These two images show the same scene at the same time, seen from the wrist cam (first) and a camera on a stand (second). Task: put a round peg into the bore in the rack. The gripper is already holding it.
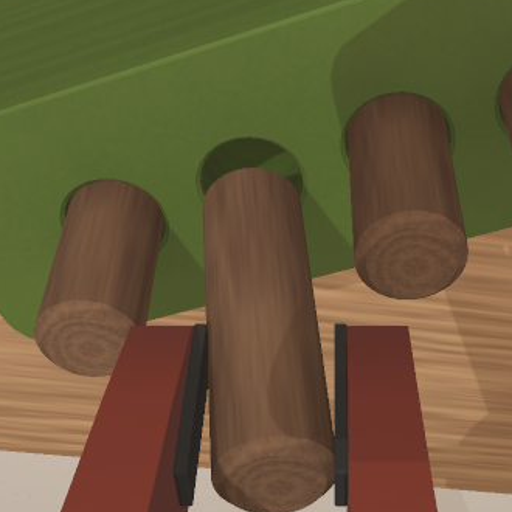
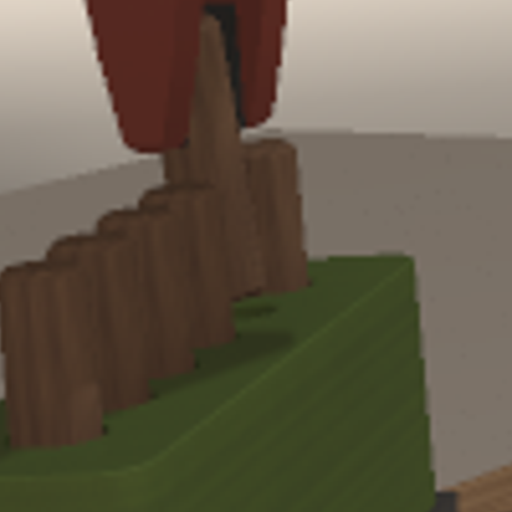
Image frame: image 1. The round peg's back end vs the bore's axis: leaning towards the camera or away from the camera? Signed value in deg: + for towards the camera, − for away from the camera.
-1.1
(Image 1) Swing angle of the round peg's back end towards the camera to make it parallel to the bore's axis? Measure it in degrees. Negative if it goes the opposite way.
1.1
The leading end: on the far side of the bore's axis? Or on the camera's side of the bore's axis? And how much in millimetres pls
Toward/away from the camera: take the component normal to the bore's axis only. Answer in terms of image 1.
Far side, 0.8 mm
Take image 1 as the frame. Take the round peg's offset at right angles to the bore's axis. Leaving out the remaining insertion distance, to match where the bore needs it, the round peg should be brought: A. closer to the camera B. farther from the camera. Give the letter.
A
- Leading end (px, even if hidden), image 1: [251, 202]
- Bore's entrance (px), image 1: [251, 185]
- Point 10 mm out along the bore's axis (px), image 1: [248, 236]
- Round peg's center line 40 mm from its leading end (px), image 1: [274, 469]
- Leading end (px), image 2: [227, 296]
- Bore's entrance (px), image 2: [233, 312]
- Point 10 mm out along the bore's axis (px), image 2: [226, 245]
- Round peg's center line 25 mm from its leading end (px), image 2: [197, 133]
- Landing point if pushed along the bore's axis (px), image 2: [228, 312]
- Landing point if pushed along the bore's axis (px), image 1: [252, 190]
